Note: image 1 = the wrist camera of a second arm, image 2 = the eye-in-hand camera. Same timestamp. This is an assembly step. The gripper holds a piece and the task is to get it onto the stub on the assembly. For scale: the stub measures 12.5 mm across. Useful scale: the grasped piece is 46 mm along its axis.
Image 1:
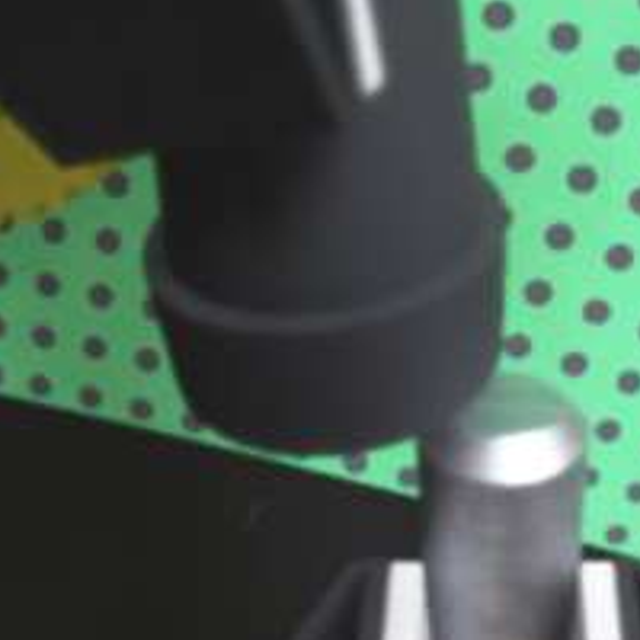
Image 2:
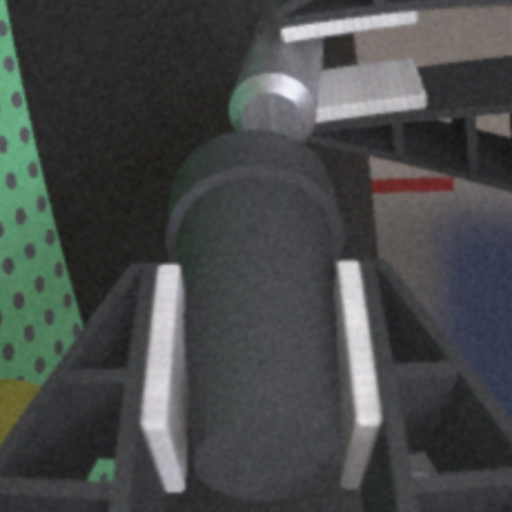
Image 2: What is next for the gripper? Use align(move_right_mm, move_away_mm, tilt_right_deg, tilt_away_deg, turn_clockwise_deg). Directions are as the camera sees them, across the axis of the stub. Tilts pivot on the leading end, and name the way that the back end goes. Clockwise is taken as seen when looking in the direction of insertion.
align(0.2, -13.1, -8, 5, 0)
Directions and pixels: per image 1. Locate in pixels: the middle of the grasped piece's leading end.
(337, 341)
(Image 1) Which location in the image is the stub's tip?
(502, 403)
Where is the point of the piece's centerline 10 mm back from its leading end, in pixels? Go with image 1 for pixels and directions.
(323, 227)
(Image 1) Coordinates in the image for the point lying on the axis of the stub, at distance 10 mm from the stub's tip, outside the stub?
(503, 273)
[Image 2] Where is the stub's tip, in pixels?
(271, 119)
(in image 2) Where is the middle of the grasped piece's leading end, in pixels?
(252, 201)
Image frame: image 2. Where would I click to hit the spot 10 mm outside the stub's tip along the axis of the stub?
(263, 156)
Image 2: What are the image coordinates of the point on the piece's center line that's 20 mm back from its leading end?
(257, 288)
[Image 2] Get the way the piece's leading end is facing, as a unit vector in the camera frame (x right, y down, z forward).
[-0.04, -0.66, 0.75]
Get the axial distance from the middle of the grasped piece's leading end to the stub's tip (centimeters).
0.21
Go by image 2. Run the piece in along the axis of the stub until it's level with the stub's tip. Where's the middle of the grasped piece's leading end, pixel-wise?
(254, 193)
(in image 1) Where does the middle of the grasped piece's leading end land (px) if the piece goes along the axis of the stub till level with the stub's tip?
(340, 365)
